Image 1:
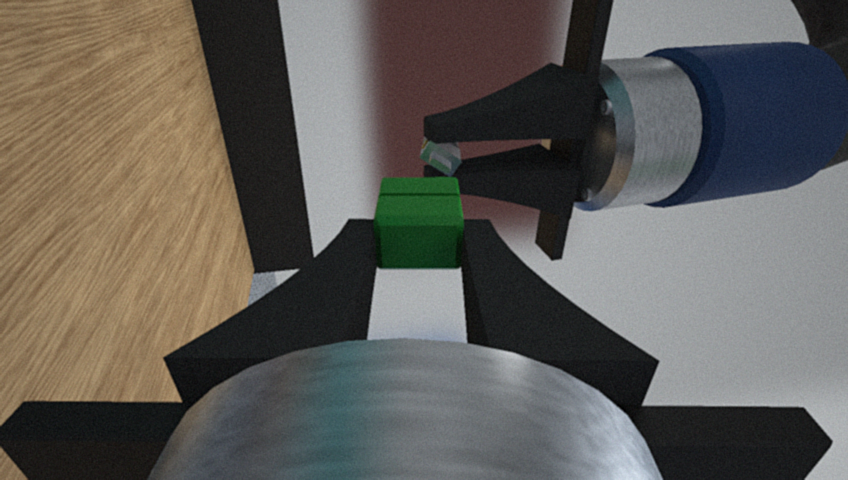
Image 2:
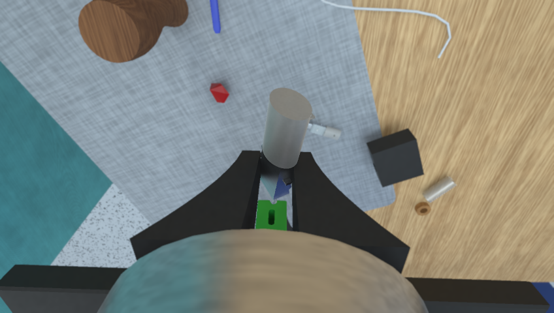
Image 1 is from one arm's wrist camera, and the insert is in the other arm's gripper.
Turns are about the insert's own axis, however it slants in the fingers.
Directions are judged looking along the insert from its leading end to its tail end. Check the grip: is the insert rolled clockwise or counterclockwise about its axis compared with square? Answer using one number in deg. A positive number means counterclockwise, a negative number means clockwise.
-31
